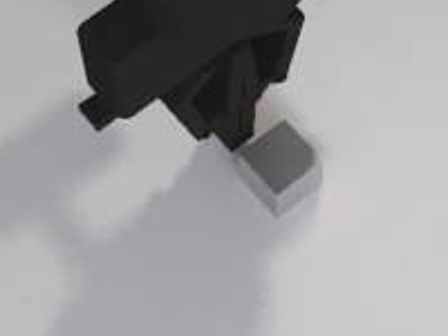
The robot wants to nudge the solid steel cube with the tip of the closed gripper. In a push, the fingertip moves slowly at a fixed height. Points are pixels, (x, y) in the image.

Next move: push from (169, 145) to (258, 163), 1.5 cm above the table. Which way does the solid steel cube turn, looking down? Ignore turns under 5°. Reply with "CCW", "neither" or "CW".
CCW
